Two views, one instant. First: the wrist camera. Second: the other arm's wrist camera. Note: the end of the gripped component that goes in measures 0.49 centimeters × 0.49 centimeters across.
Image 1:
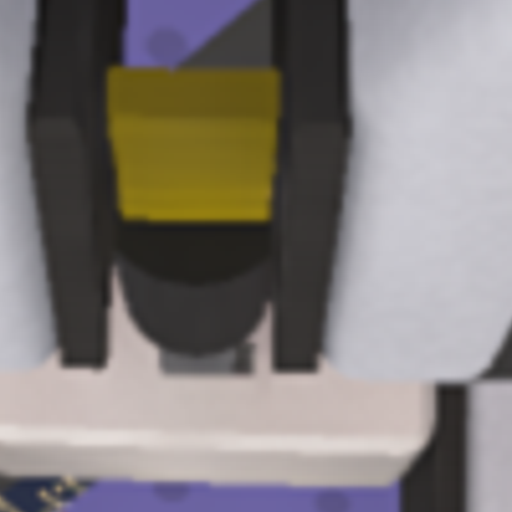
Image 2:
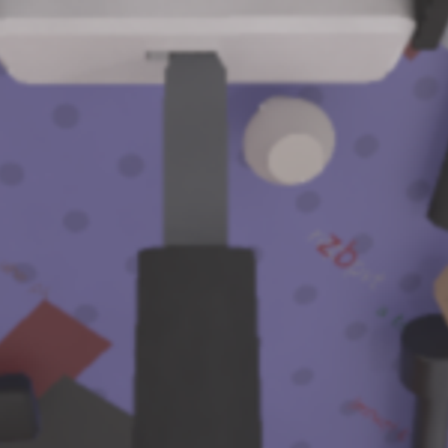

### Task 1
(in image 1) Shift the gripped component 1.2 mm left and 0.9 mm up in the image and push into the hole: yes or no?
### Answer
No. That move goes the wrong way. Move the gripped component 1.2 mm right and 0.9 mm up in the image. Then push it straight in.
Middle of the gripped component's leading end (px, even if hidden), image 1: (197, 346)
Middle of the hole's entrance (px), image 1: (214, 333)
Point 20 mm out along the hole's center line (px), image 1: (216, 255)
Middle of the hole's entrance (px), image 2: (182, 62)
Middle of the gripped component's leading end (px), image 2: (196, 60)
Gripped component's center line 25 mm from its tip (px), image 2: (196, 379)
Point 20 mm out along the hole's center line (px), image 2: (181, 312)
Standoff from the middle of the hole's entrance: 0.1 mm
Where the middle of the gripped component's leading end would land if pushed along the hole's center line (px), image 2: (196, 58)
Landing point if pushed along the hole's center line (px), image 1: (197, 346)
